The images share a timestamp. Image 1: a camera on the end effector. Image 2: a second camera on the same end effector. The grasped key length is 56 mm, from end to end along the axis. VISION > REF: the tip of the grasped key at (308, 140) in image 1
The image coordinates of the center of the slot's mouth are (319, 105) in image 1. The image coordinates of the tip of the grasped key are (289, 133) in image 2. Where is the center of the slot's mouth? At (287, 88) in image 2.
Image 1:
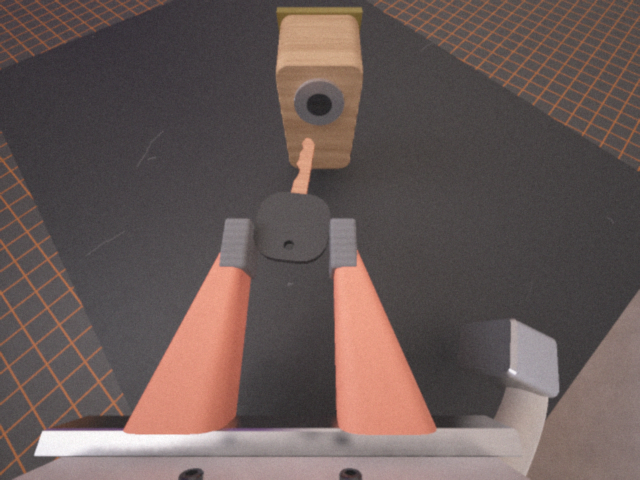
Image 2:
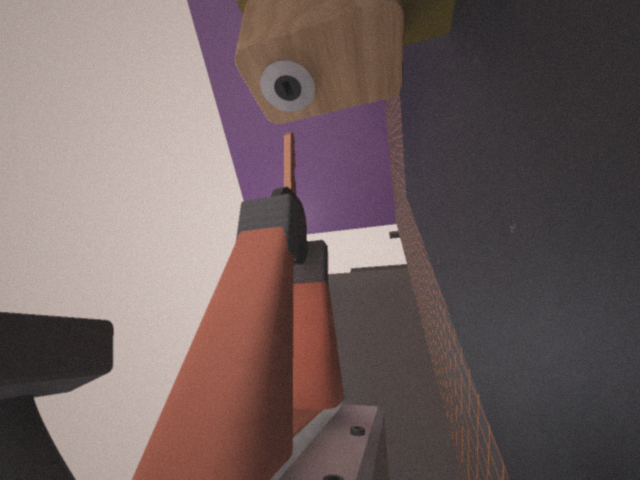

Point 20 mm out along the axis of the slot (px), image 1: (319, 137)
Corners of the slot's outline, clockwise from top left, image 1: (311, 102), (326, 102), (326, 108), (312, 108)
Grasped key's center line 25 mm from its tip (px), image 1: (299, 188)
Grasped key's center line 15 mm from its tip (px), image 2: (290, 164)
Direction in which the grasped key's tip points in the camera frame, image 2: [-0.04, -0.96, 0.27]
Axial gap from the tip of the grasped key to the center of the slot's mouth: 21.5 mm
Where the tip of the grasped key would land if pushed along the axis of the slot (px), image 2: (292, 97)
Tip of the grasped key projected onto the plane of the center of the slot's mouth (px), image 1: (309, 105)
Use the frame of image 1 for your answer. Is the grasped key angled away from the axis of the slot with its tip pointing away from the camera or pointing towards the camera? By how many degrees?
1° towards
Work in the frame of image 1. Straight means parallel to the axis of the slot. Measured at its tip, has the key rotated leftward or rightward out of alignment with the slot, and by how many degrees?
Rightward, 7°
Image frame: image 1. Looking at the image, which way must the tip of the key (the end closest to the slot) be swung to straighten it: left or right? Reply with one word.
left
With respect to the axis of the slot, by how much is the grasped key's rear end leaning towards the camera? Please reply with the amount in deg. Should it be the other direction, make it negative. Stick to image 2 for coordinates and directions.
-6
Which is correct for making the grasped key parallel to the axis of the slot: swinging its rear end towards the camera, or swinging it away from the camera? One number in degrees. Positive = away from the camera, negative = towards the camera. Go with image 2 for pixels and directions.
-6
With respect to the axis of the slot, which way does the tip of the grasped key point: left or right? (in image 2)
Left
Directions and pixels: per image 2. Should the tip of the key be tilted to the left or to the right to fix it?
The tip should be tilted to the right.
